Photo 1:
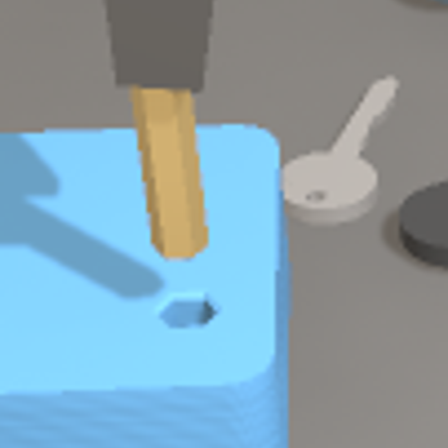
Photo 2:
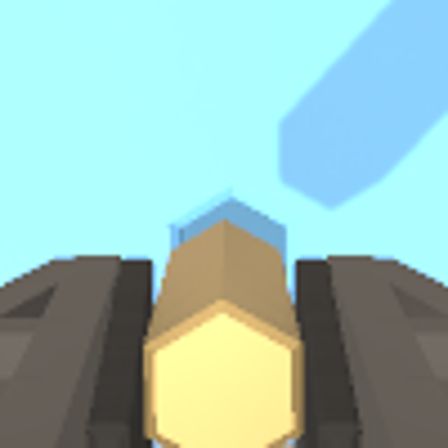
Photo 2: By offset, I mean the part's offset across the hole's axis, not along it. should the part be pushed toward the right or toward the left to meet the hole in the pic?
toward the right
